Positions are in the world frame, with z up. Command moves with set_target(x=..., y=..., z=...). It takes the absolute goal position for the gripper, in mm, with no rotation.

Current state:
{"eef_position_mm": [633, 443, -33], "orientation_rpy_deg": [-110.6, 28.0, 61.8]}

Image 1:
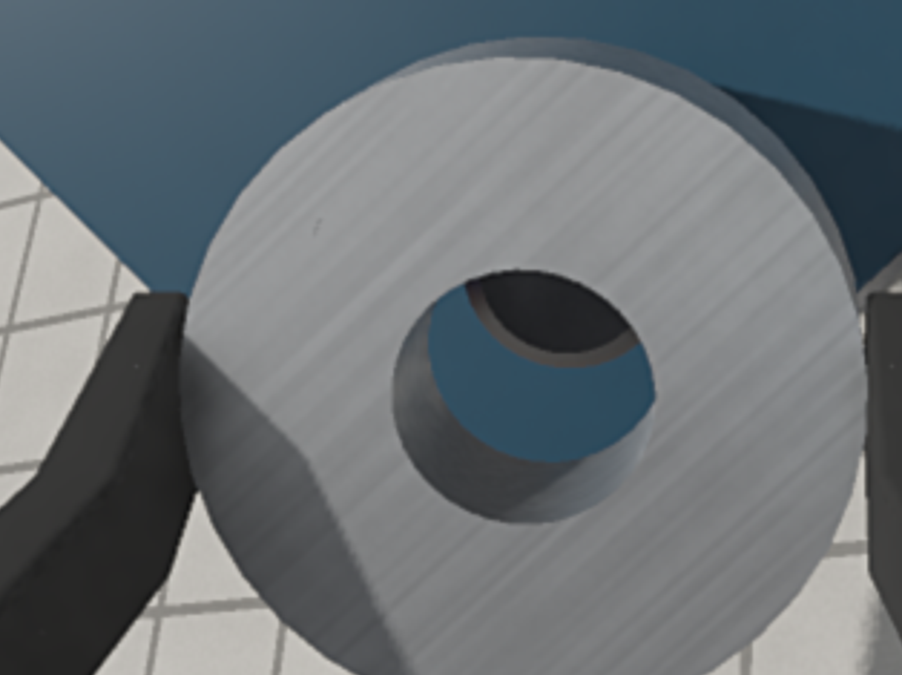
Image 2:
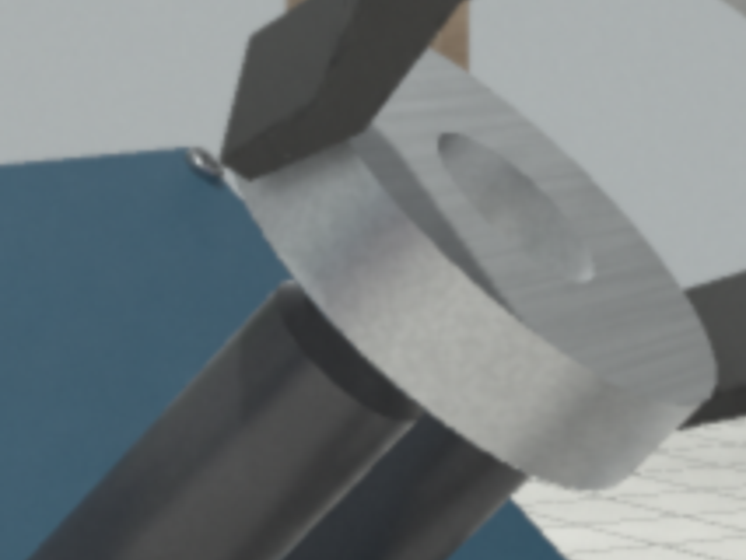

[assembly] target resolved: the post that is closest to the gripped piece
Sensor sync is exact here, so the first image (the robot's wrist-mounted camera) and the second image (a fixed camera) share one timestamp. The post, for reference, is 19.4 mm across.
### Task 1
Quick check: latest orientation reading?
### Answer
[-110.6, 28.0, 61.8]
